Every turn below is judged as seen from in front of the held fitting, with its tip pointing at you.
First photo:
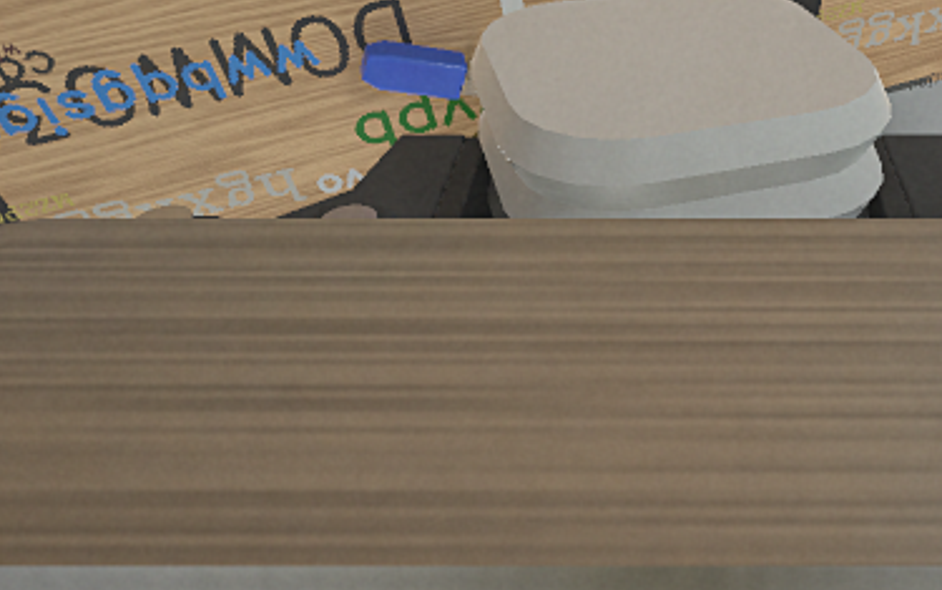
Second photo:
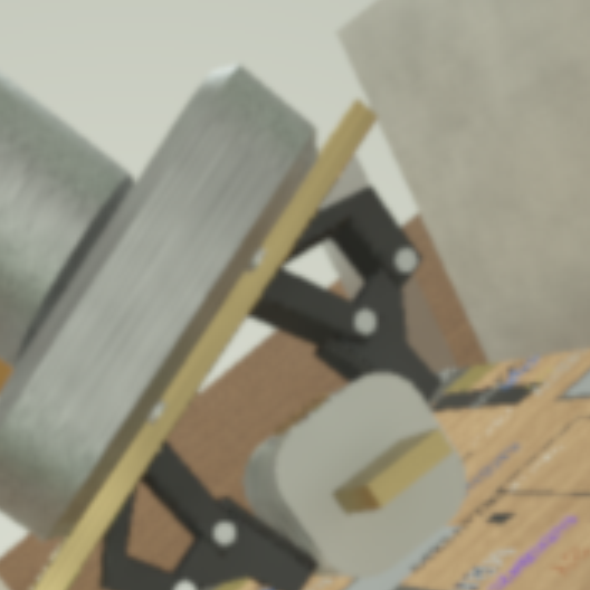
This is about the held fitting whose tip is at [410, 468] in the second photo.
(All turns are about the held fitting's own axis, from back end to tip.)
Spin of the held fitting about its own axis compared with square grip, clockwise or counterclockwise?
Clockwise
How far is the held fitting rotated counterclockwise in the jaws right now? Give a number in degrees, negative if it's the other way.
-18.5
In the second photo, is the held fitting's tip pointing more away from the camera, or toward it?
Toward
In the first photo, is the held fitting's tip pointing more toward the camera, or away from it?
Away
